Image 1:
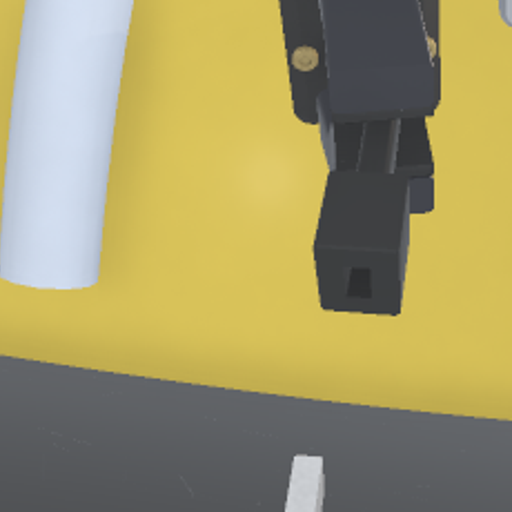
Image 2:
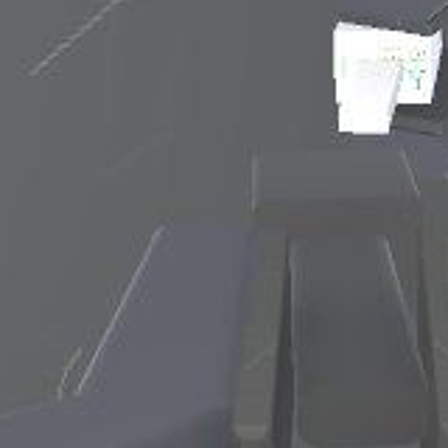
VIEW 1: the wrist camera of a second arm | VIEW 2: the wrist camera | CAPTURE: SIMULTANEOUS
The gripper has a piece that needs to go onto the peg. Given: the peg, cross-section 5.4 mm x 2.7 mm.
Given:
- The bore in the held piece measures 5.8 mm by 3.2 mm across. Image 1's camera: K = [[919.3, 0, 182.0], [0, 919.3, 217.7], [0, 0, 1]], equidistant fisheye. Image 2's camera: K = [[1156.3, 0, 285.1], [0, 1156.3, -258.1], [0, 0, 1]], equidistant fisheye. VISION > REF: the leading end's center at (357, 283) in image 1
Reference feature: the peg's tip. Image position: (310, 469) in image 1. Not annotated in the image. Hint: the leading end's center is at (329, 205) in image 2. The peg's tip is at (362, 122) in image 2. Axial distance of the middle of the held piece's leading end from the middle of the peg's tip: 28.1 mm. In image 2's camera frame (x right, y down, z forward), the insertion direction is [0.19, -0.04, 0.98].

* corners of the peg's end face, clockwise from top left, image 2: (342, 115), (381, 116), (381, 130), (343, 129)

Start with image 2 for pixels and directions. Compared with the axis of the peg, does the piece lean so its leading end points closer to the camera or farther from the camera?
farther

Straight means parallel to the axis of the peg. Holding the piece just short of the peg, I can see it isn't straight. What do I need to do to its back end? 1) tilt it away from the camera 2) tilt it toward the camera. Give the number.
1
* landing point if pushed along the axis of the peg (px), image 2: (369, 98)
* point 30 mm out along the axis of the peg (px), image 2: (317, 243)

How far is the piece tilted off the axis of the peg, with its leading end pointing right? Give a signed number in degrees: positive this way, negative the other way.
-10

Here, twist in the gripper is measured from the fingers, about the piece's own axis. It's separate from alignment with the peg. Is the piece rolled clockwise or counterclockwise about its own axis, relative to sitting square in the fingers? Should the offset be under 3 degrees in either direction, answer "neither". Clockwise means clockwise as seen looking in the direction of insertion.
neither
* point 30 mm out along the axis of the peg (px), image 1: (335, 278)

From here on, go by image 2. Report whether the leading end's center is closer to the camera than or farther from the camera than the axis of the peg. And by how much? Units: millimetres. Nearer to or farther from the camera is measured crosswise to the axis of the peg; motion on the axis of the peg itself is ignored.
3.0 mm closer

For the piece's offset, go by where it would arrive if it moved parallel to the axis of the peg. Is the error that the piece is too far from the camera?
No
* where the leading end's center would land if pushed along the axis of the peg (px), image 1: (338, 465)
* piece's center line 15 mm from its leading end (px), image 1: (372, 192)
